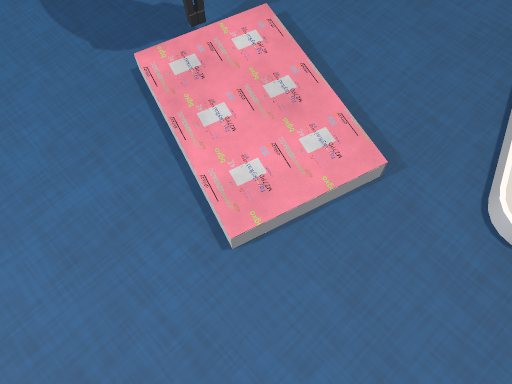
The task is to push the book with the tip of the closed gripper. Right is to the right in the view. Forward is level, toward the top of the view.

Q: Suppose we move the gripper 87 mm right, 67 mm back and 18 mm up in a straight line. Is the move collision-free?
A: No.
